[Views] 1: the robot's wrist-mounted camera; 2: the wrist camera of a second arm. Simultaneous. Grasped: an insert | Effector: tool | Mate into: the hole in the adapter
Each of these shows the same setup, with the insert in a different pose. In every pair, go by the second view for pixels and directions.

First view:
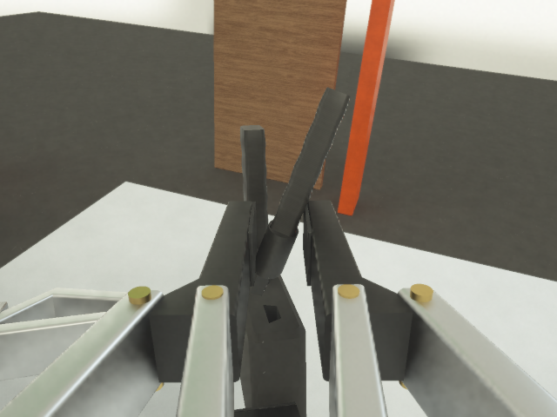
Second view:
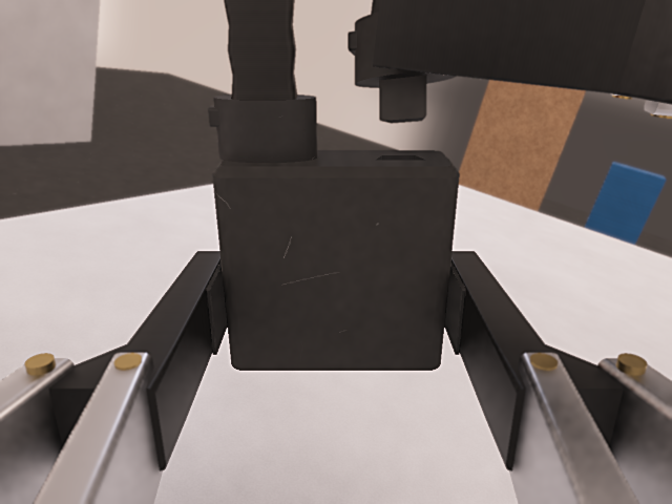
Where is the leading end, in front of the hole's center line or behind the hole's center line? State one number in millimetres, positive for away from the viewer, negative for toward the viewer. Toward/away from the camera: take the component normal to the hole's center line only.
-4.4

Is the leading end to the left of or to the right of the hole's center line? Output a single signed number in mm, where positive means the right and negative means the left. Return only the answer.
+0.7

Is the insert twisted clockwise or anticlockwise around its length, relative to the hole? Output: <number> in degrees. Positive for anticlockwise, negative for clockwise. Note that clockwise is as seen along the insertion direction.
-21

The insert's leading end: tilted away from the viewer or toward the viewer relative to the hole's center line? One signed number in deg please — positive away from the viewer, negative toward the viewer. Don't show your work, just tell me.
-23

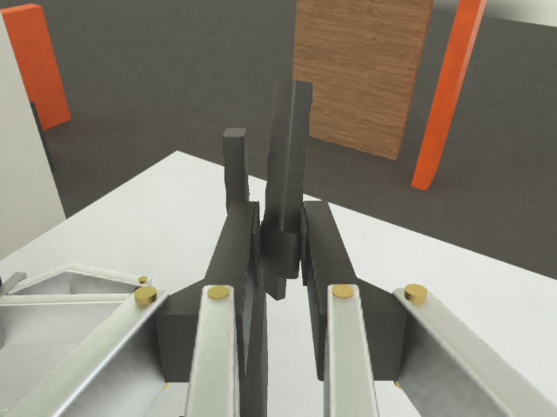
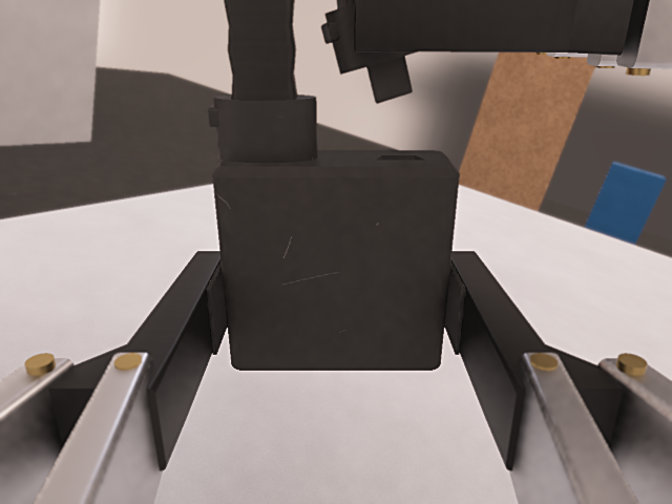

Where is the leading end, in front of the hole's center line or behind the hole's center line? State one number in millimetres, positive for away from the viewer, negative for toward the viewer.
+13.7

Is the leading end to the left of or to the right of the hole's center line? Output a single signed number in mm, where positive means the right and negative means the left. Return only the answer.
-2.8

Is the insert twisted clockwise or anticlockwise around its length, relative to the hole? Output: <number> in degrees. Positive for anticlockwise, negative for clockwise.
+24

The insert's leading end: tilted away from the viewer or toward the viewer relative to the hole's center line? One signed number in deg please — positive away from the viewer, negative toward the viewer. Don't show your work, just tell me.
-4

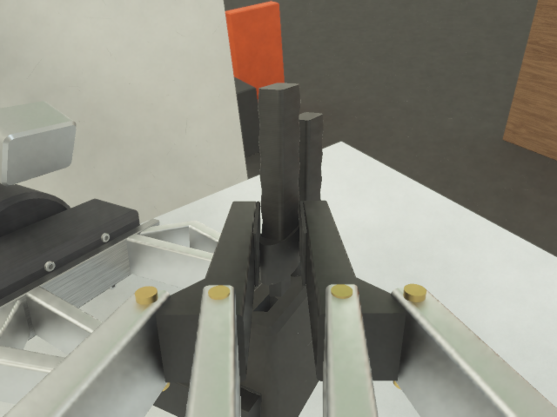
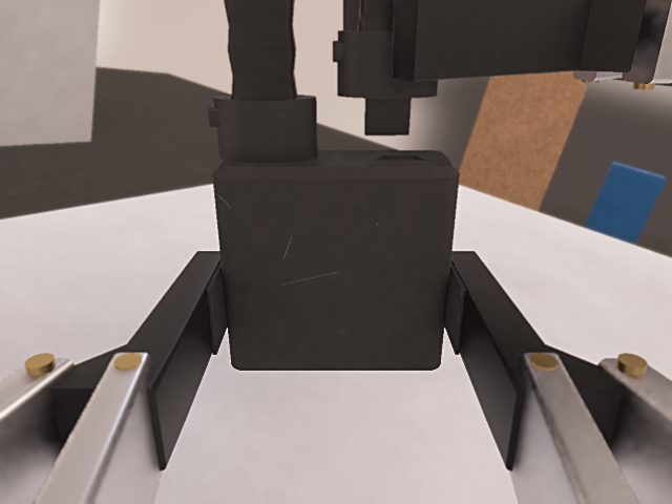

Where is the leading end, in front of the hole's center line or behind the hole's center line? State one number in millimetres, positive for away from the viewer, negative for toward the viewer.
+3.5

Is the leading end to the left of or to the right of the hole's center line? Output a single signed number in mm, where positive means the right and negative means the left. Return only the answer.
-3.7

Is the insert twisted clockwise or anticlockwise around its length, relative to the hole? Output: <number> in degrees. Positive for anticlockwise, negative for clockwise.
+2

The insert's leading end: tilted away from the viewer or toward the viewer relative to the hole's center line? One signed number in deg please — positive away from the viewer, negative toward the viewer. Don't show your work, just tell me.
0

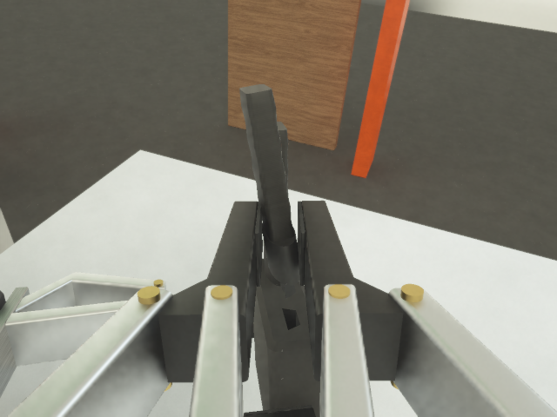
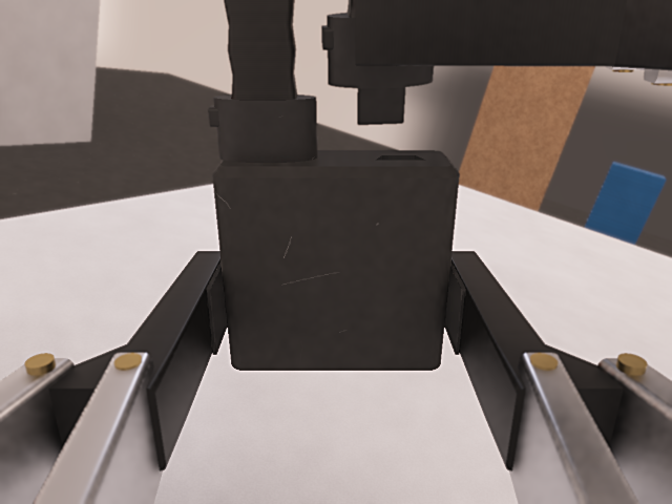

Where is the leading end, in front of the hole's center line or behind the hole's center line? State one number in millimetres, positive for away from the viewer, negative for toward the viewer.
-0.8

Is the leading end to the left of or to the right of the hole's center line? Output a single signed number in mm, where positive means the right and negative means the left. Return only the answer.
-5.2

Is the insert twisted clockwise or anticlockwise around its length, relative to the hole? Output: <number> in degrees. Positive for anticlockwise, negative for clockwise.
+4

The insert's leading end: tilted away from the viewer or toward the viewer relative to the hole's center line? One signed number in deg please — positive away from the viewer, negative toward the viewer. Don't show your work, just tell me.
+7
